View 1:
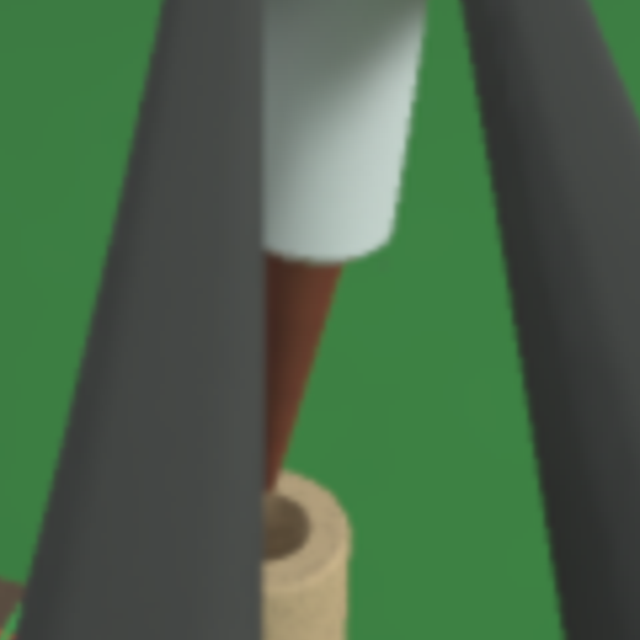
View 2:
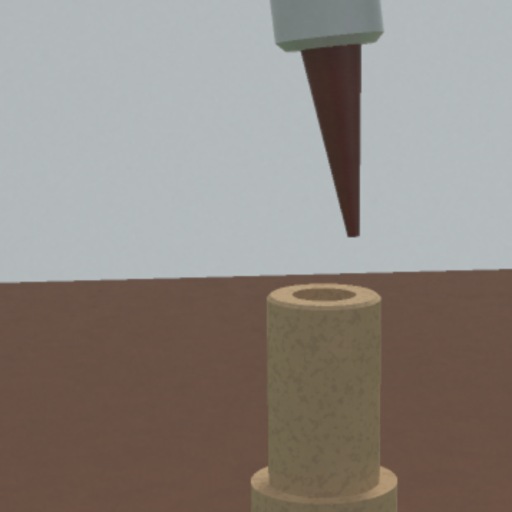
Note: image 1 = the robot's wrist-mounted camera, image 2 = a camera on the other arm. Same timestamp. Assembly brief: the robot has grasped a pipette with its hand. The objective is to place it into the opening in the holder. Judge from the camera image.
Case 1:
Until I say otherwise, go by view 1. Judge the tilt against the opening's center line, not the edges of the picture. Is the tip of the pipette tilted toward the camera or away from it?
toward
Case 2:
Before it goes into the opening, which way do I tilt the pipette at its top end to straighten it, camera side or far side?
Camera side
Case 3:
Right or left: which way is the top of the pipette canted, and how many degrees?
Right, 6.1 degrees
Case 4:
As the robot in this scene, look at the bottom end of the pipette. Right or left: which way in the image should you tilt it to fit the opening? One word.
right
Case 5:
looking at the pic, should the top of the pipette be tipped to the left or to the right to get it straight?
left
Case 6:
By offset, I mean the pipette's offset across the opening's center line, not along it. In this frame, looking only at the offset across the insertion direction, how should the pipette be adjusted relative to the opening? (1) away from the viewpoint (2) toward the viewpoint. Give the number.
1
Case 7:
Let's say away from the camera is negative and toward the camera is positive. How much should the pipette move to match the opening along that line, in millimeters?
-3.3 mm
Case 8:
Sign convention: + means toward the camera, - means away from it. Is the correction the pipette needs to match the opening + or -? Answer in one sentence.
The correction is -.
